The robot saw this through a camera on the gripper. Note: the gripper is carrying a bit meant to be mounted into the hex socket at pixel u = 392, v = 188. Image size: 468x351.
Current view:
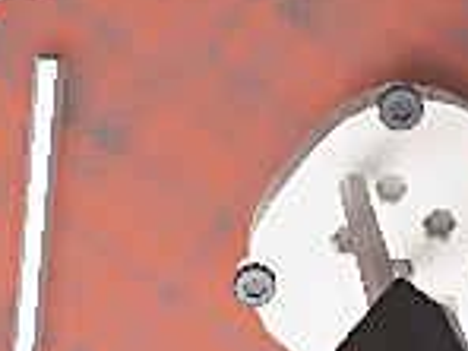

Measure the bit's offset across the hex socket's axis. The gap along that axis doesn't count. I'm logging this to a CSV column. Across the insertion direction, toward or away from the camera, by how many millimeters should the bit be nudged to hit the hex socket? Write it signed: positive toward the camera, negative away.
-2.6

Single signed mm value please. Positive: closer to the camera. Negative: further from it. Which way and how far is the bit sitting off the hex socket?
2.6

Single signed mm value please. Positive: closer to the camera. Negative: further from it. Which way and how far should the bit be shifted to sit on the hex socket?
-2.6

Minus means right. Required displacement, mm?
-5.1 mm

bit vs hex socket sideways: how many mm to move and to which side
5.1 mm, right
